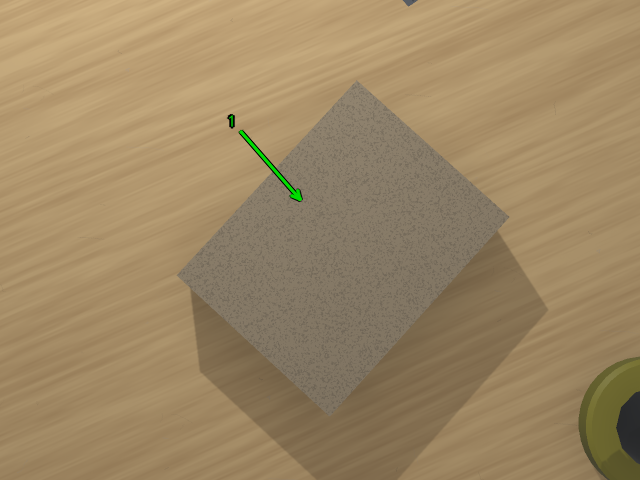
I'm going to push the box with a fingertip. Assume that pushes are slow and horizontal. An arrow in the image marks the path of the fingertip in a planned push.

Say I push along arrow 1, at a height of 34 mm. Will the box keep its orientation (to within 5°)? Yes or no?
Yes
